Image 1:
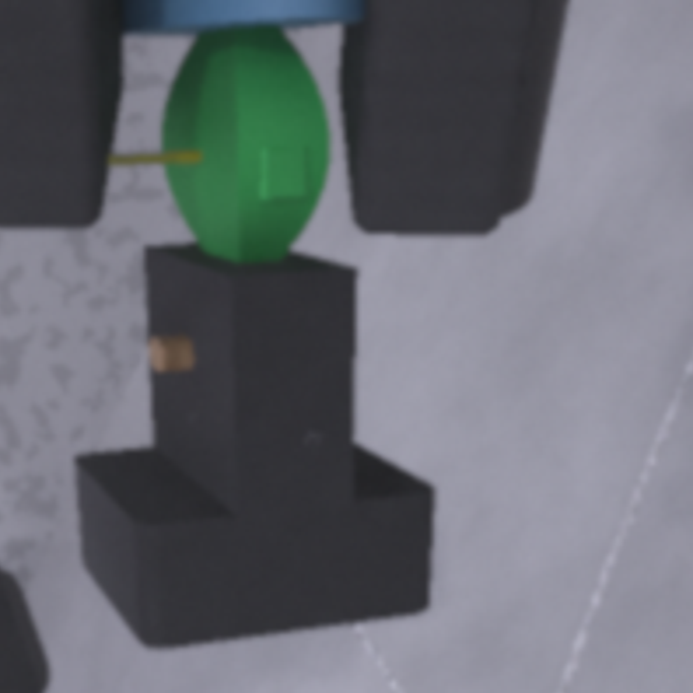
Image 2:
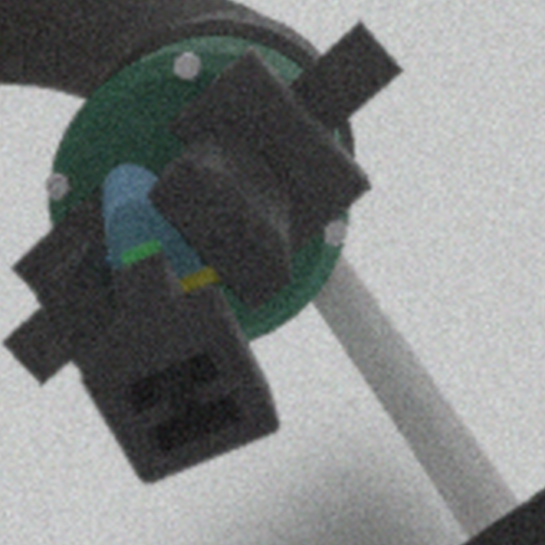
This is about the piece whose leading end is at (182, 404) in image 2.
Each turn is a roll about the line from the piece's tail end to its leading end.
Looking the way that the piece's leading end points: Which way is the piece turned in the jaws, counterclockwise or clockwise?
Counterclockwise

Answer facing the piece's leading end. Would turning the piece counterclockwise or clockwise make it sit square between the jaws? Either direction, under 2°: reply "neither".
Counterclockwise

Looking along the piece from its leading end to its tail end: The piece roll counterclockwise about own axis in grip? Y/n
No

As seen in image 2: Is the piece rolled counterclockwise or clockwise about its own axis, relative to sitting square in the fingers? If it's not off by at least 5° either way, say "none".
Clockwise
